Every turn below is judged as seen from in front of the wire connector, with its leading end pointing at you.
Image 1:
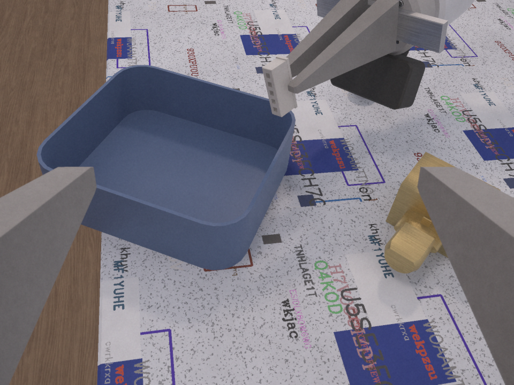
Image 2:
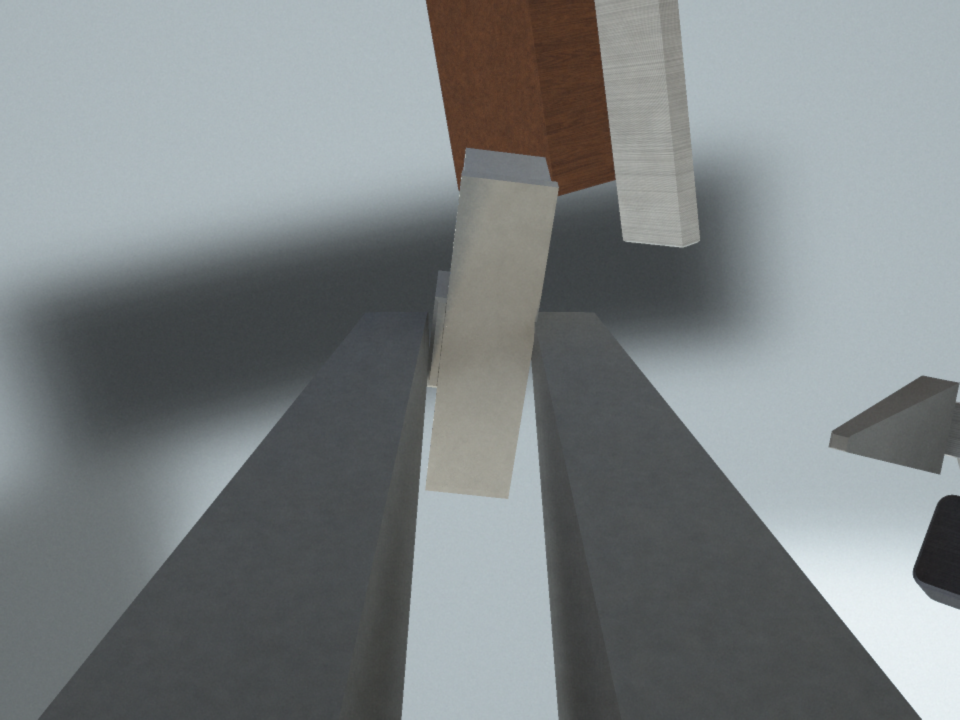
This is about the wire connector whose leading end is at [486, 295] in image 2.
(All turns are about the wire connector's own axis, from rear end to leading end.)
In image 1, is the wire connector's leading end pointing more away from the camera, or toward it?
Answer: toward
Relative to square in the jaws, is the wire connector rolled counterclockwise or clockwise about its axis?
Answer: counterclockwise
